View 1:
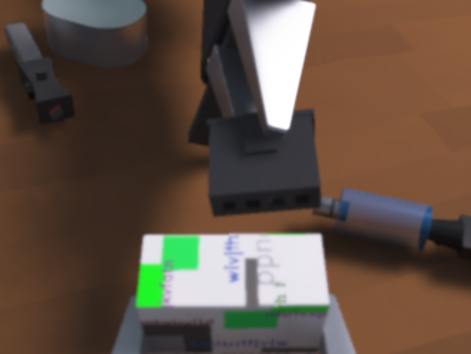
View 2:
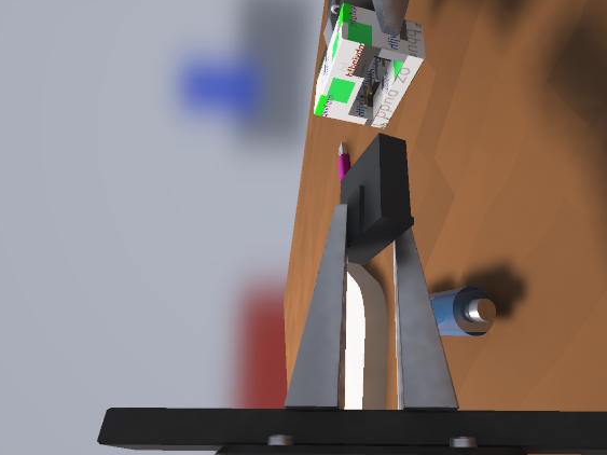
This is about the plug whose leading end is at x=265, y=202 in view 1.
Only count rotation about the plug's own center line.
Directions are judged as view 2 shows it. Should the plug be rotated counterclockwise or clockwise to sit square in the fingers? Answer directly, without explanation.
counterclockwise
